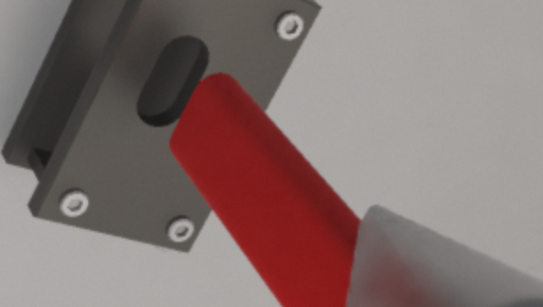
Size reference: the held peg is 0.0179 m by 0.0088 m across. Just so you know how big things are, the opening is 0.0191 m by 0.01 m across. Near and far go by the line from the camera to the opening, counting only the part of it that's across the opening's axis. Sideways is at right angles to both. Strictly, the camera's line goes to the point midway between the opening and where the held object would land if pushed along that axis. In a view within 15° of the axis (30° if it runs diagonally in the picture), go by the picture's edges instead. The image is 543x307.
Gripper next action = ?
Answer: It's lined up and straight, so slide it straight in.

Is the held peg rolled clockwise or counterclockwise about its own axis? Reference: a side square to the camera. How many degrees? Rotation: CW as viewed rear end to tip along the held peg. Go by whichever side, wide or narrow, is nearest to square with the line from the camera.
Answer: Counterclockwise, 28°

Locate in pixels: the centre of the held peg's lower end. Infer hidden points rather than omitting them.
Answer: (202, 115)

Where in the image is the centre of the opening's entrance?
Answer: (173, 82)

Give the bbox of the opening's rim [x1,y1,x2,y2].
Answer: [136, 35, 209, 127]

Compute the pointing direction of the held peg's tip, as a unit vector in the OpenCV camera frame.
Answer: [-0.46, -0.53, 0.71]

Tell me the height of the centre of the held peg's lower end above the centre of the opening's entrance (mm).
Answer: 14.1 mm

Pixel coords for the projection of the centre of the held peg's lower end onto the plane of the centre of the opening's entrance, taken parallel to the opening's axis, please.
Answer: (174, 80)

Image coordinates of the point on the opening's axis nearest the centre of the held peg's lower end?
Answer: (201, 117)
